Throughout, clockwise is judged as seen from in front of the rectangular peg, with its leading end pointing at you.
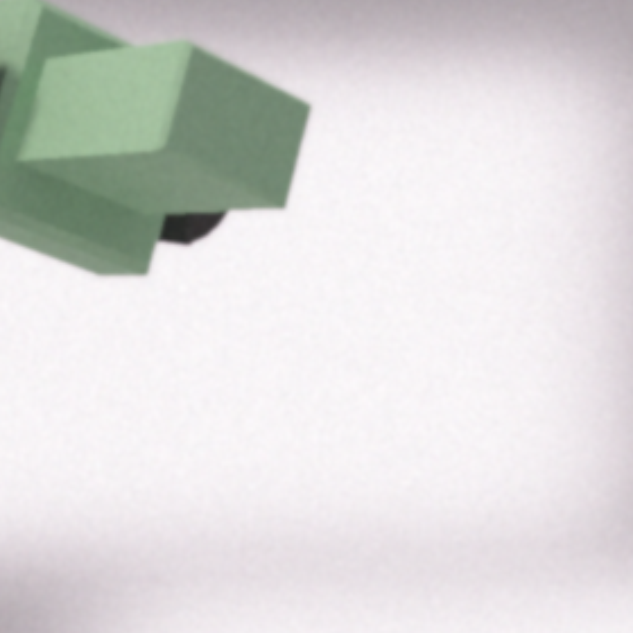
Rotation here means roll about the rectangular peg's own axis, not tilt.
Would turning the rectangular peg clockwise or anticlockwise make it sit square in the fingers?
anticlockwise
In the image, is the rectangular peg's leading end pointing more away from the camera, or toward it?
toward
